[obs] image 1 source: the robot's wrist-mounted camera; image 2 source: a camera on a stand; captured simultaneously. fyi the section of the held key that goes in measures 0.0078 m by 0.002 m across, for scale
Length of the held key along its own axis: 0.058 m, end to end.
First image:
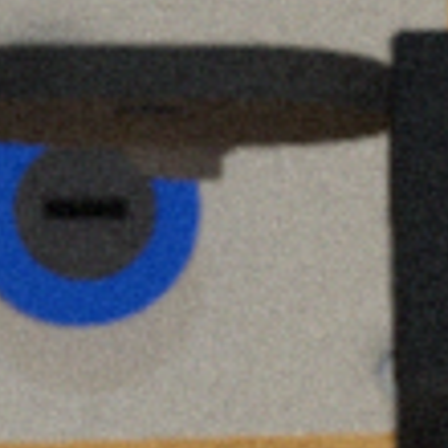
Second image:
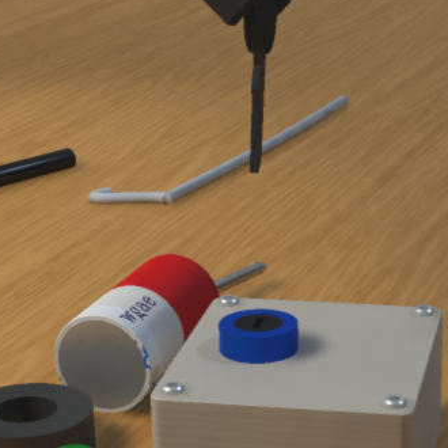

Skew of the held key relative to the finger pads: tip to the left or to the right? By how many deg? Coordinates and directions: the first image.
0°

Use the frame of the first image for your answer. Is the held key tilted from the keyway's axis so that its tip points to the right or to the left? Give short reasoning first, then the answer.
Tip at [200, 169]
50 mm back along its center line: [150, 89]
If it were straight, that would be at [352, 106]
The difference has a component of 197.9 px to the left
At about 17.51 px/mm, that's 197.9 / 17.51 = 11.3 mm
Its rear end leans asin(11.3 / 50) = 13° that way, so its tip points to the right
Answer: right

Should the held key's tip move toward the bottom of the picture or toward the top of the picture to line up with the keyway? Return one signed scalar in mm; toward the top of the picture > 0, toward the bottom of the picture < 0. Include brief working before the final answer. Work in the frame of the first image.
Tip at [200, 169], keyway at [85, 208]
Gap along the axis ≈ 44.4 mm
Pushed straight in, it lands at [121, 202]
Its miss has a component of 6.8 px toward the top of the picture
Scale that way ≈ 10.54 px/mm
Offset = 6.8 / 10.54 = 0.6 mm
Answer: -0.6
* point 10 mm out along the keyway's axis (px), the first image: [99, 202]
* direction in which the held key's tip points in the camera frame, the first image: [0.00, 0.16, 0.99]
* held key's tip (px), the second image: [254, 173]
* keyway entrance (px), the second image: [258, 322]
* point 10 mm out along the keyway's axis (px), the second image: [257, 289]
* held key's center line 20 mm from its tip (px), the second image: [257, 97]
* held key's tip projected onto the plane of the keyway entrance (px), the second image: [258, 327]
